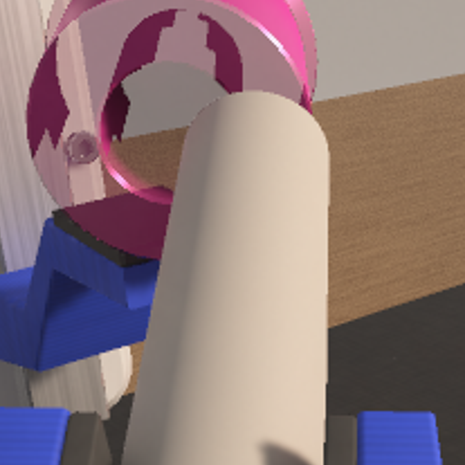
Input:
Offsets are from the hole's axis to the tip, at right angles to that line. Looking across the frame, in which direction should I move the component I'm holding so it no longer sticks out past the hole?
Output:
To the left.

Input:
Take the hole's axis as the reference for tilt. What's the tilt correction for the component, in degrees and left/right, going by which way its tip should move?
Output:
2.5° left

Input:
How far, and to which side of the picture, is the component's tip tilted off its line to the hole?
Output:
2.5° to the right

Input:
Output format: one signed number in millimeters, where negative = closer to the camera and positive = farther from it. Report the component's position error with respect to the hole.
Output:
-2

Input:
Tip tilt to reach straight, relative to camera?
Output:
9.6° away from the camera.
